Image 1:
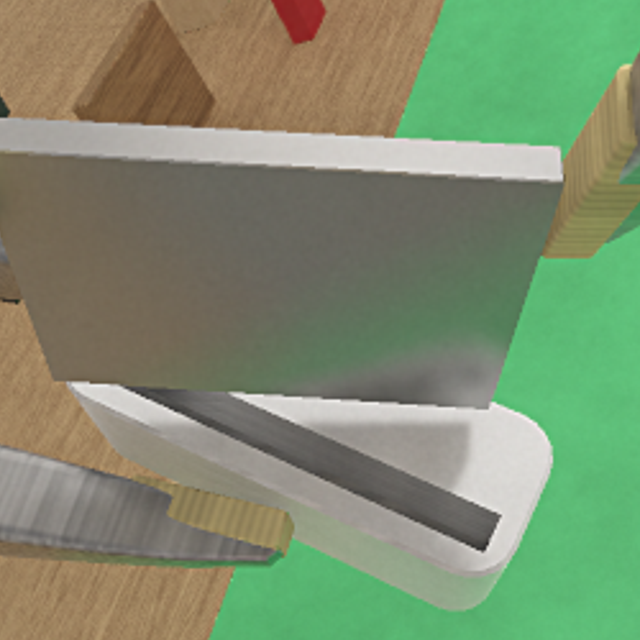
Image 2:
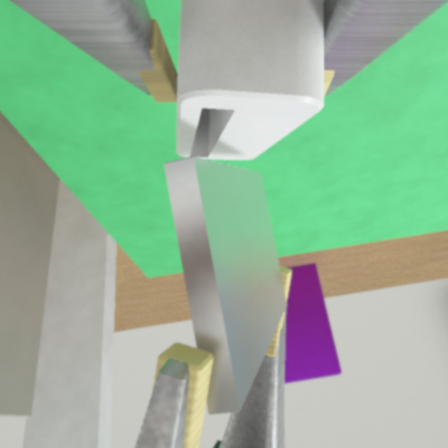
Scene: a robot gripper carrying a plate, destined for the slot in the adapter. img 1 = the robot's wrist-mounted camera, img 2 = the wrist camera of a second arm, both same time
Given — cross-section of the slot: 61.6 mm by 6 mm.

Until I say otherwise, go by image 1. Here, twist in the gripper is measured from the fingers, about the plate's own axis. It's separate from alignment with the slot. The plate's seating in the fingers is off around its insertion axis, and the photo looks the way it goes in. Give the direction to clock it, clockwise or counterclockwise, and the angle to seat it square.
counterclockwise, 4°

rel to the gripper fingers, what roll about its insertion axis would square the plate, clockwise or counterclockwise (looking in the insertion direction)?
counterclockwise

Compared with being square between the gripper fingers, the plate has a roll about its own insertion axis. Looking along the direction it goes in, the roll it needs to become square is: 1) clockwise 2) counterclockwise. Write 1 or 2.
2

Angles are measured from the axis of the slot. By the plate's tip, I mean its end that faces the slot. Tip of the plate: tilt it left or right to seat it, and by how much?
Right by 7°

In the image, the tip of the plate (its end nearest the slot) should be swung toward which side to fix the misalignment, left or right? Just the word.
right

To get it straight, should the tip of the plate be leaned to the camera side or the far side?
Lean it 10° to the far side.

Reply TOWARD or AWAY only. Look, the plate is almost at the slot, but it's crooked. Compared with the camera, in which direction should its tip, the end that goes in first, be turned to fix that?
AWAY

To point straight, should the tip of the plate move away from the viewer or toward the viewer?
away

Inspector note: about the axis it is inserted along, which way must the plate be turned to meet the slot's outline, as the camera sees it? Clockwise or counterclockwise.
clockwise

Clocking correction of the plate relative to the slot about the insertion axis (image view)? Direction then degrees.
CW 23 deg

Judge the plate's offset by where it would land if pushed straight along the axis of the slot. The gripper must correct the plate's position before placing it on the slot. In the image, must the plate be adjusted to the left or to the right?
To the right

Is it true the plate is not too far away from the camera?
No

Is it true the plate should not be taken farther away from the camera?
Yes

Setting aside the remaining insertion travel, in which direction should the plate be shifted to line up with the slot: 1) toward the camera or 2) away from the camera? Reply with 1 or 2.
1
